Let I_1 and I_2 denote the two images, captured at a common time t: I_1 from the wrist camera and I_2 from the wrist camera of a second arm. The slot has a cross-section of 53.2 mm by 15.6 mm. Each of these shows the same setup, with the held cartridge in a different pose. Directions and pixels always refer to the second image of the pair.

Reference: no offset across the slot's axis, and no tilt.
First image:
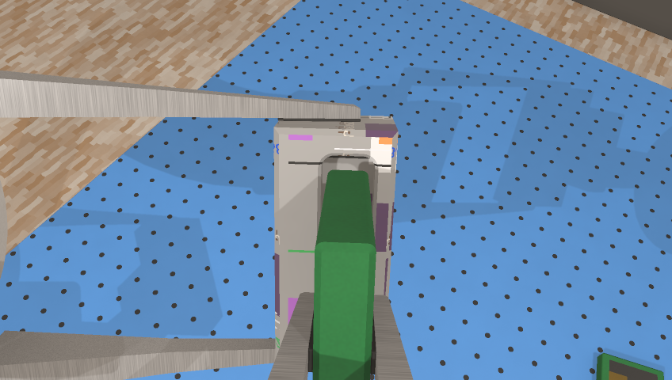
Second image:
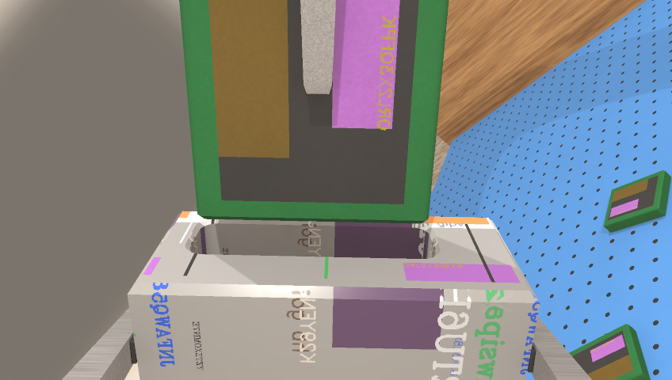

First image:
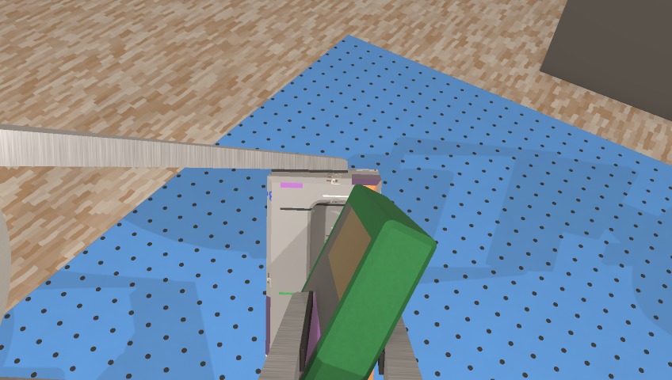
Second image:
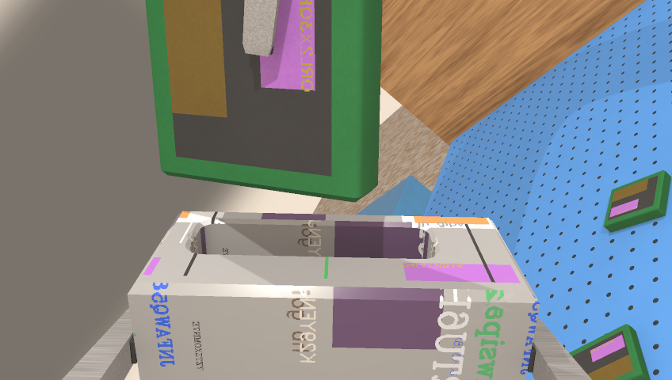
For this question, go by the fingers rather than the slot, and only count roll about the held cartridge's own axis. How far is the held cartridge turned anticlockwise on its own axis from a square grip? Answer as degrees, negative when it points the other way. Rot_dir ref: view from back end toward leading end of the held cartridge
-25

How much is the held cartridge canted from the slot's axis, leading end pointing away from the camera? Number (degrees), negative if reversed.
-6
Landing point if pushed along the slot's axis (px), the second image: (266, 235)

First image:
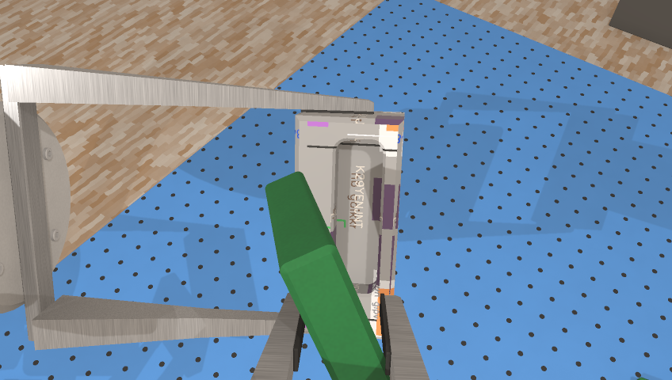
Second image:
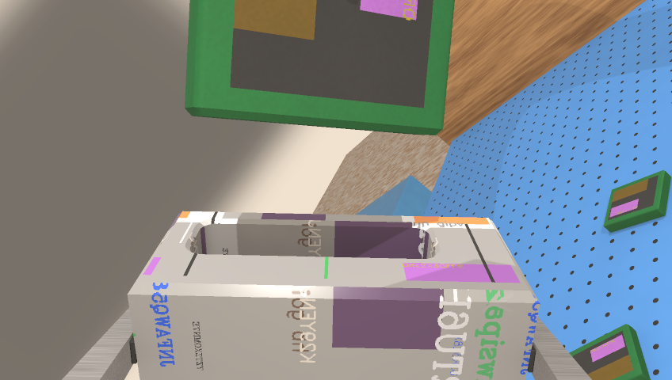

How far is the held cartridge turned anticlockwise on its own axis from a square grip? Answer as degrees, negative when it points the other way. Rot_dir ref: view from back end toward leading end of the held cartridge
23

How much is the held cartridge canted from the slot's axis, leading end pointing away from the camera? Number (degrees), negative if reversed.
-17
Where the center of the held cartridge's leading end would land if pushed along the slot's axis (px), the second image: (319, 257)

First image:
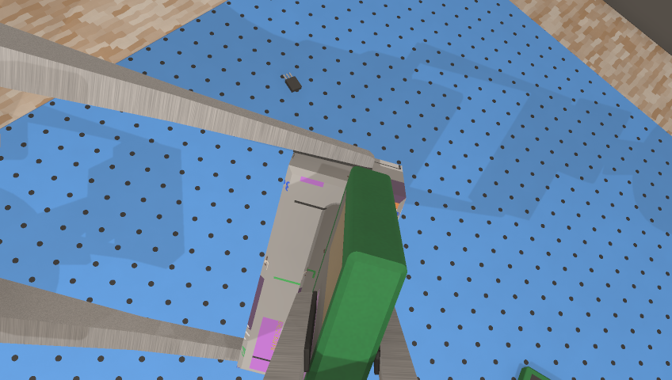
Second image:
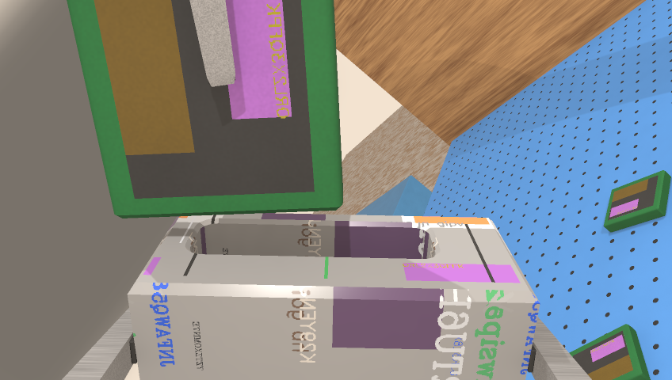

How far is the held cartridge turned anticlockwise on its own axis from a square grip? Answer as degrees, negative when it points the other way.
-15

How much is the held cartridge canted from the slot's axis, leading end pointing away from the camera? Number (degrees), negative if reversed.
-1
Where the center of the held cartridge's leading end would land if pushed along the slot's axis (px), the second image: (233, 233)

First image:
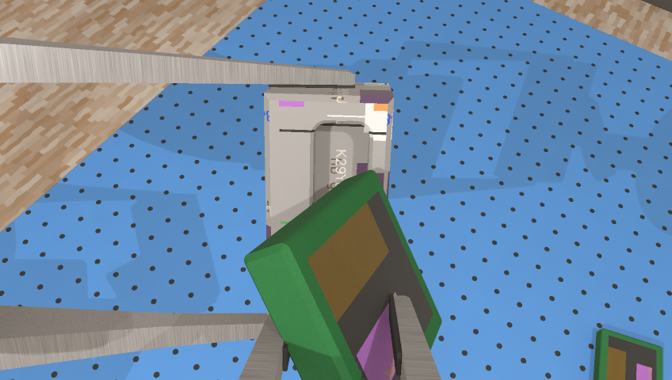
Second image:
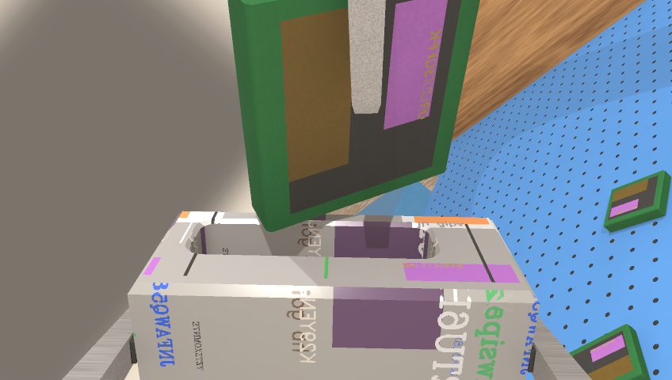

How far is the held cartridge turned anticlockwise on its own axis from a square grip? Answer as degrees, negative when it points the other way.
28

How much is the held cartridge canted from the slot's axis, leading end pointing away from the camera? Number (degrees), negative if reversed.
20
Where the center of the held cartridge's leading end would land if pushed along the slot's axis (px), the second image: (351, 208)

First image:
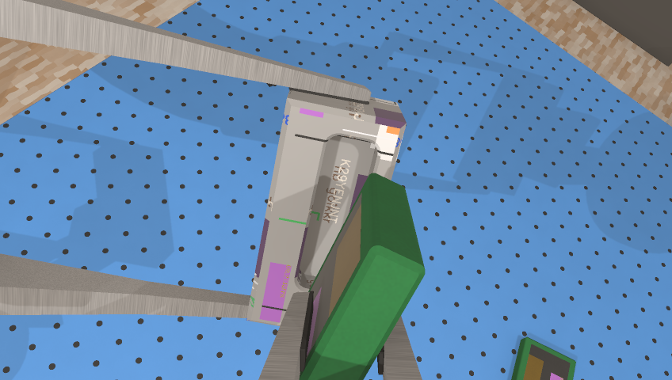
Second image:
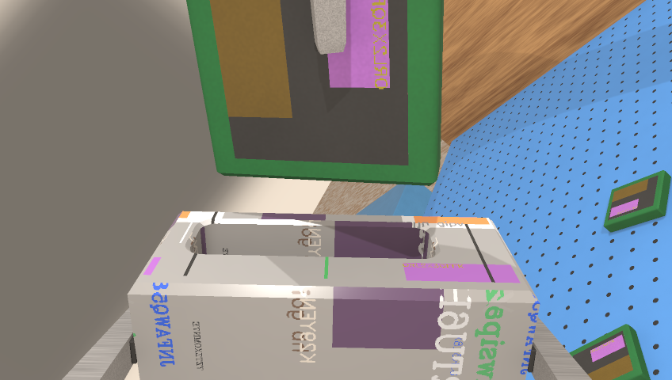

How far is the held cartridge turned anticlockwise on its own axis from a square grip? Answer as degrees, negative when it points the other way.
-24

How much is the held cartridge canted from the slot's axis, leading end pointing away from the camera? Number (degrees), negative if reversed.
4
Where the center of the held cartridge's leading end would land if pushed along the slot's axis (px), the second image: (326, 227)
